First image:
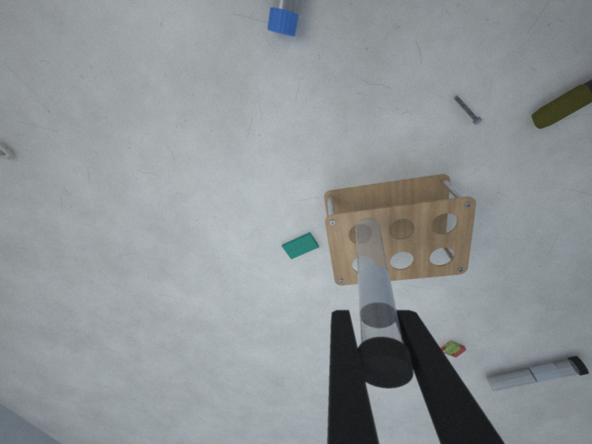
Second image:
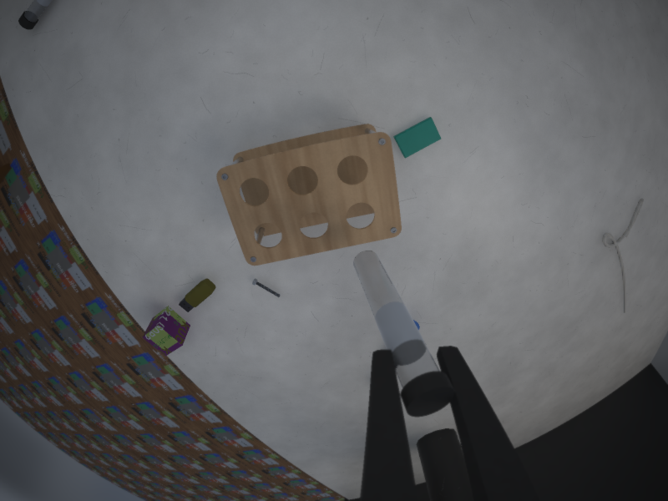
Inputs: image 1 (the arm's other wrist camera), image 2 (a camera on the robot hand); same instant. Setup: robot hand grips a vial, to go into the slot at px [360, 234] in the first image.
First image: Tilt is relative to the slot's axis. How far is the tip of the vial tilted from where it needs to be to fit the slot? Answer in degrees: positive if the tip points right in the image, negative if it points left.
+5°
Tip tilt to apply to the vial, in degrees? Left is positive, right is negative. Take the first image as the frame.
+5°
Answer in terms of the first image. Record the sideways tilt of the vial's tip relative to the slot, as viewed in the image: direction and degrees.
Right, 5°
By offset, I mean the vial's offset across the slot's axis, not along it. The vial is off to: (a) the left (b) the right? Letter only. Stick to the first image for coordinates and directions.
b
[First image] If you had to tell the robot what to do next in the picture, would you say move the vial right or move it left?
I'd say move it left.
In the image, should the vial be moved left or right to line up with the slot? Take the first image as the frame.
Left
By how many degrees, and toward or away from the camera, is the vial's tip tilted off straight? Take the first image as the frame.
2 degrees, away from the camera.
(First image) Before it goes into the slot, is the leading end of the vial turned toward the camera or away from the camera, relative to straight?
away
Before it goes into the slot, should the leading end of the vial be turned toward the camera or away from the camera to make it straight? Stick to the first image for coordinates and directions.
toward
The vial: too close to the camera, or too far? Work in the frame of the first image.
Too close
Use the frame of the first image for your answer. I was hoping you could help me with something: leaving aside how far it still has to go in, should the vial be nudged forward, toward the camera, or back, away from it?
back
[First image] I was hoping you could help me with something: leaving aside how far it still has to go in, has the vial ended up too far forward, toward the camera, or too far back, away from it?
forward
